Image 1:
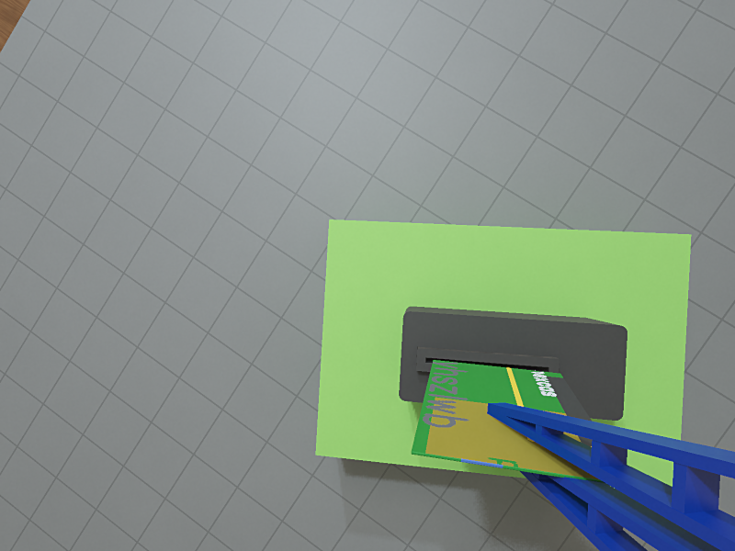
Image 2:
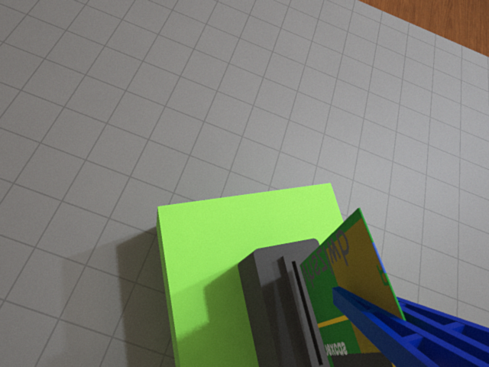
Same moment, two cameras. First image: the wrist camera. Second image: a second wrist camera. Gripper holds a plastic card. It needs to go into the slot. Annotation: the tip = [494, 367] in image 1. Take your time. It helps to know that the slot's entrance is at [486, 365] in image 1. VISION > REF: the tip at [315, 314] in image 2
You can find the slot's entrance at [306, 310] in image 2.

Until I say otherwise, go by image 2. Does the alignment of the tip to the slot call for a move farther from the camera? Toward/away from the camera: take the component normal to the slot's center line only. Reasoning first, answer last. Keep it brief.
Image 2: tip at [315, 314], slot at [306, 310]
Image 1: tip at [494, 367], slot at [486, 365]
Let g be the gap along the axis, d the offset away from image 2's camera, and s the offset downward in image 2
s ≈ 2.4 mm
In image 2 it looks 4.1 mm out along the axis: 0.39 g + 0.92 d - 0.01 s = 4.1
In image 1 it looks 2.9 mm out along the axis: 0.23 g - 0.66 d + 0.71 s = 2.9
Solving: g = 8.1 mm, d = 1.0 mm
Answer: no
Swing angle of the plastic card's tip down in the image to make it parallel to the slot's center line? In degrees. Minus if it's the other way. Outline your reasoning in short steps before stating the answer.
Tip at [315, 314]
50 mm back along its center line: [349, 300]
If it were straight, that would be at [365, 309]
The difference has a component of 10.6 px up in the image
At about 2.63 px/mm, that's 10.6 / 2.63 = 4.0 mm
Its tail end leans asin(4.0 / 50) = 5° that way, so its tip points down in the image
Answer: -5
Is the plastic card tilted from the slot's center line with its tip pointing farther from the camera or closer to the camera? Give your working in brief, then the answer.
Tip at [315, 314]
50 mm back along its center line: [349, 300]
If it were straight, that would be at [365, 309]
The difference has a component of 13.4 px closer to the camera
At about 2.16 px/mm, that's 13.4 / 2.16 = 6.2 mm
Its tail end leans asin(6.2 / 50) = 7° that way, so its tip points farther from the camera
Answer: farther
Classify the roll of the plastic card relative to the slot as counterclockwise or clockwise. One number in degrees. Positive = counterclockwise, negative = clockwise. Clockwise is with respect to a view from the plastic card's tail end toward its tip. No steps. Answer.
0
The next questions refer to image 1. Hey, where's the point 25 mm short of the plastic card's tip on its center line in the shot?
[499, 386]
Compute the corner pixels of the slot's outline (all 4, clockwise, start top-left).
[426, 357], [548, 367], [548, 372], [426, 362]
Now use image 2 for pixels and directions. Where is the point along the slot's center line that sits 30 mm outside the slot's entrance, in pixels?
[331, 307]
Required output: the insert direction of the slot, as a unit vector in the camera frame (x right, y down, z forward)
[-0.22, 0.39, 0.89]
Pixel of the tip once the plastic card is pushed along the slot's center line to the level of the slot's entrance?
[309, 315]
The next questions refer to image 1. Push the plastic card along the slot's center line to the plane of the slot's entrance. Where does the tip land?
[491, 363]
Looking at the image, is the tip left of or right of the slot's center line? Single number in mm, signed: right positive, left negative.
2.5
